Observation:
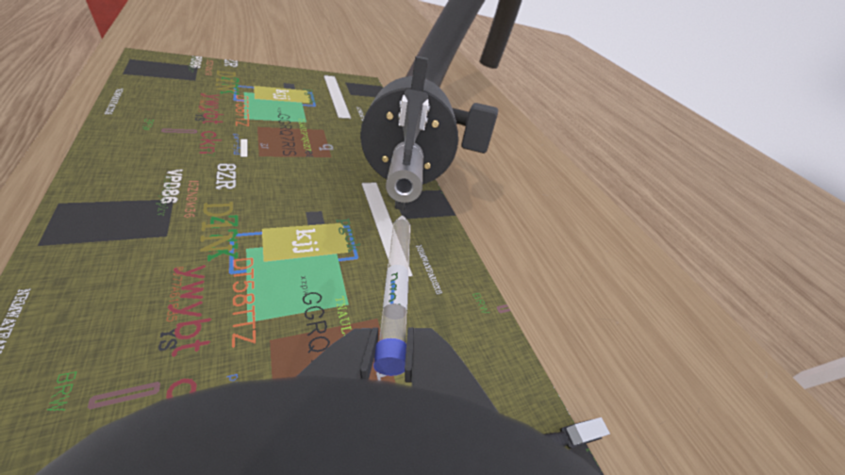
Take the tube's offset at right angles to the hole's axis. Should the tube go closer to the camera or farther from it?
Closer
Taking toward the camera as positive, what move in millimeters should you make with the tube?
5.5 mm
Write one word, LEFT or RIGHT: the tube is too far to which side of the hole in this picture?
RIGHT
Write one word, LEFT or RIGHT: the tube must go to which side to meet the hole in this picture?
LEFT
